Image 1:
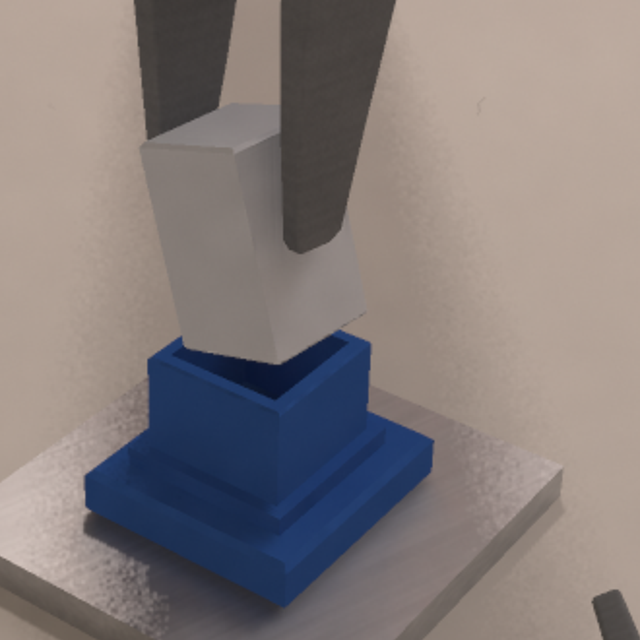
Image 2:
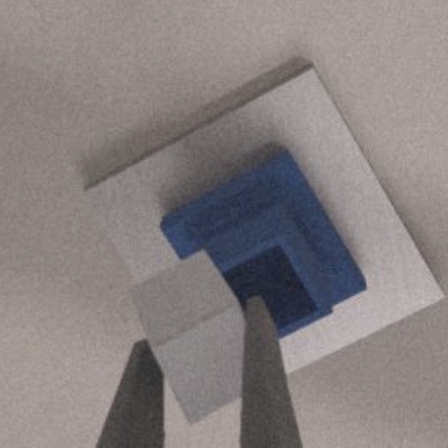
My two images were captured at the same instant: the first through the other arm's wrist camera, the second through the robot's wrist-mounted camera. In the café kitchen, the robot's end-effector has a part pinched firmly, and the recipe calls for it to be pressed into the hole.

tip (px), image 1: (276, 332)
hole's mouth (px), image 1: (260, 348)
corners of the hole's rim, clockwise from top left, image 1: (170, 354), (247, 300), (349, 342), (275, 400)
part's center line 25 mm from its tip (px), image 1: (236, 145)
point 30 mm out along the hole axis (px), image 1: (265, 155)
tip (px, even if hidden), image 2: (182, 303)
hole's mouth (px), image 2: (263, 295)
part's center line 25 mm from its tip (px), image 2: (210, 357)
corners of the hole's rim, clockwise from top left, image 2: (207, 280), (278, 243), (319, 310), (248, 345)
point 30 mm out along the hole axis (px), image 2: (262, 375)
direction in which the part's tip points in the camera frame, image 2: [-0.23, -0.12, 0.97]
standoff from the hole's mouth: 1.4 cm
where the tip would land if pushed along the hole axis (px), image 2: (188, 271)
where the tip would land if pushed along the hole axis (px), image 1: (273, 420)
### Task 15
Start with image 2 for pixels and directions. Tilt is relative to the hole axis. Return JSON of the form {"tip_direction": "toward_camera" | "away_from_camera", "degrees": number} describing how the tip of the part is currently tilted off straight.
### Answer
{"tip_direction": "away_from_camera", "degrees": 8}
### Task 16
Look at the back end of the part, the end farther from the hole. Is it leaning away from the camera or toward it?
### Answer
Toward it
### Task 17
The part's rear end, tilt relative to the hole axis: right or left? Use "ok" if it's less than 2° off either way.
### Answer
right
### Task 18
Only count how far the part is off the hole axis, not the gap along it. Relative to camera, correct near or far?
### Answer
Far
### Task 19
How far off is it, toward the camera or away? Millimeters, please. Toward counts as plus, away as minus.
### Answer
+4 mm
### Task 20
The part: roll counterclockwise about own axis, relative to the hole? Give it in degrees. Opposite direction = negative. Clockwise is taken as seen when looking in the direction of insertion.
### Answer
-7
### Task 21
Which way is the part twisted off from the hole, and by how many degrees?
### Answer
Clockwise, 7°
